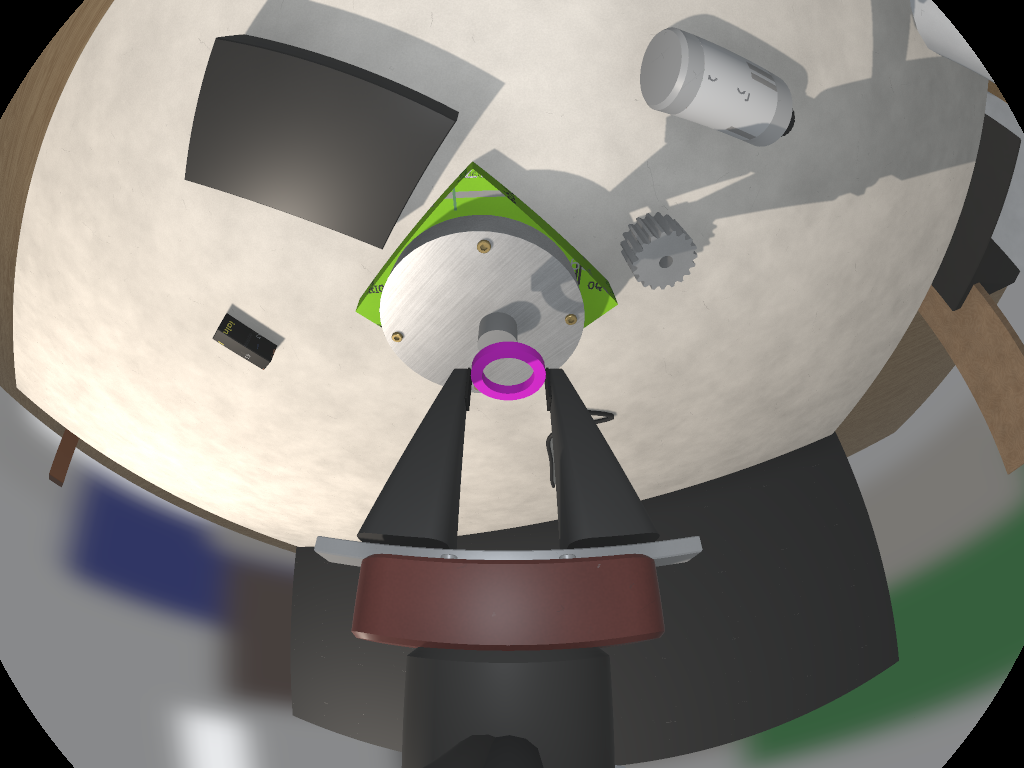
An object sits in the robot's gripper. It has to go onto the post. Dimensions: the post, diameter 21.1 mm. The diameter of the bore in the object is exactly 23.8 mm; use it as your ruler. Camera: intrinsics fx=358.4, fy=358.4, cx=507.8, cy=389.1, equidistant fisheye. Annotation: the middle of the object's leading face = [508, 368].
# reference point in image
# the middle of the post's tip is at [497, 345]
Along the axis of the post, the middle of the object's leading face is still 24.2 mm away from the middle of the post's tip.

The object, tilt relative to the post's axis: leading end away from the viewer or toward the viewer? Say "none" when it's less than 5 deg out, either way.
none
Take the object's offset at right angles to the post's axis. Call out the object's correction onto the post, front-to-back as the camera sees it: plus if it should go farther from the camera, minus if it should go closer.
+7.8 mm
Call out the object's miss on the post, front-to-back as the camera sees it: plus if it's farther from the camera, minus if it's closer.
-7.8 mm
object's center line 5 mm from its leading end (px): [508, 376]
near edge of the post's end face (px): [497, 330]
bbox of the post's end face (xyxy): [477, 330, 517, 359]
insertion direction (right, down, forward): [0.00, -0.76, 0.65]
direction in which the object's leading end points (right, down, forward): [0.00, -0.76, 0.65]
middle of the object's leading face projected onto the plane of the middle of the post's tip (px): [508, 334]
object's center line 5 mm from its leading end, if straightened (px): [508, 376]
